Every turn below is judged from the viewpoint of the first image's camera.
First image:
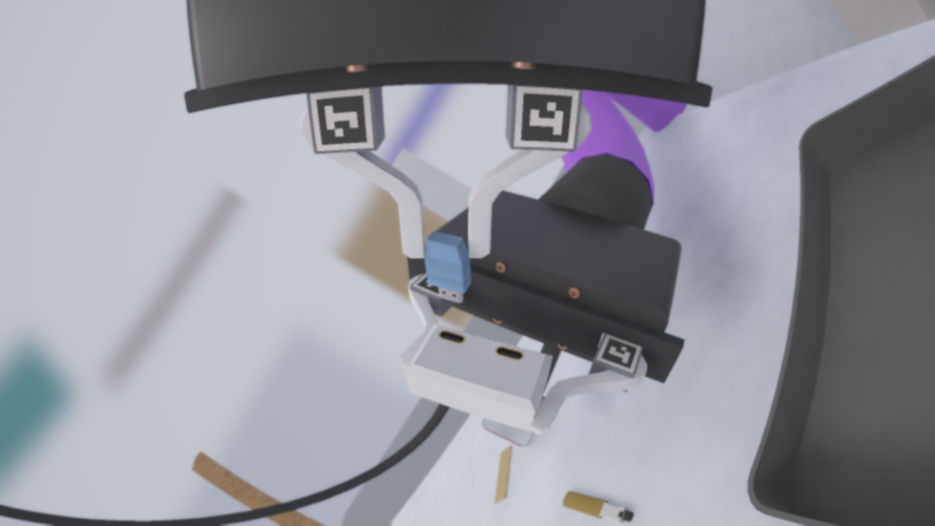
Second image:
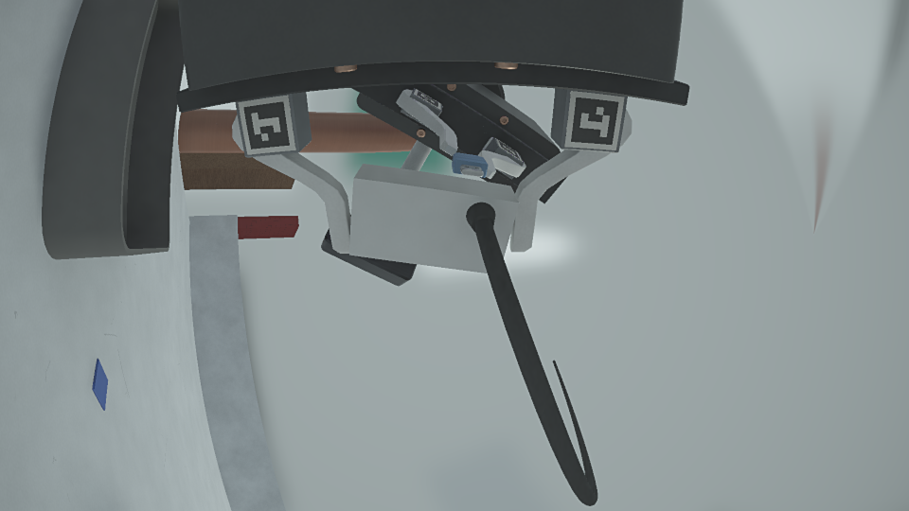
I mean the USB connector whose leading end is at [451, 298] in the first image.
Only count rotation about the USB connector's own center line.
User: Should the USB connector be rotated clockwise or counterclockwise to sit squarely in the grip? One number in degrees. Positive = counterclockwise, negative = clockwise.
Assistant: 23.7
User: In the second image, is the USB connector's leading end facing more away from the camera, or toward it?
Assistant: toward
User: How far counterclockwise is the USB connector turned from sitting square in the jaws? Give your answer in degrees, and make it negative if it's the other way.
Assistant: -23.7
